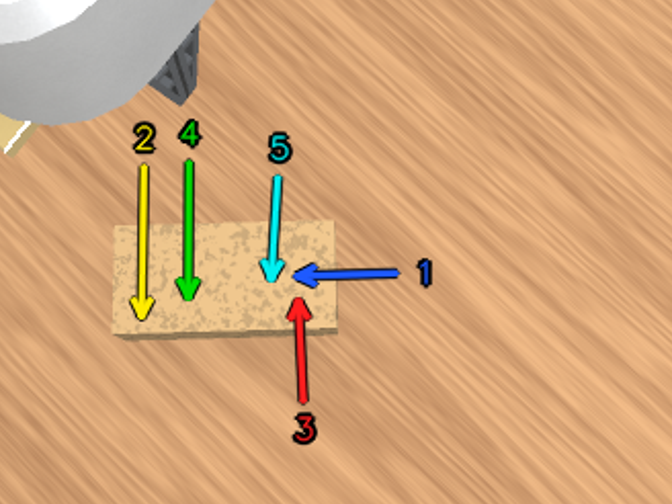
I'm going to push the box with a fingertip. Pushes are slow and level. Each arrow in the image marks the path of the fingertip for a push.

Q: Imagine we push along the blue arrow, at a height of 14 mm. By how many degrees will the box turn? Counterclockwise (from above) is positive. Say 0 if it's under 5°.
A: 0
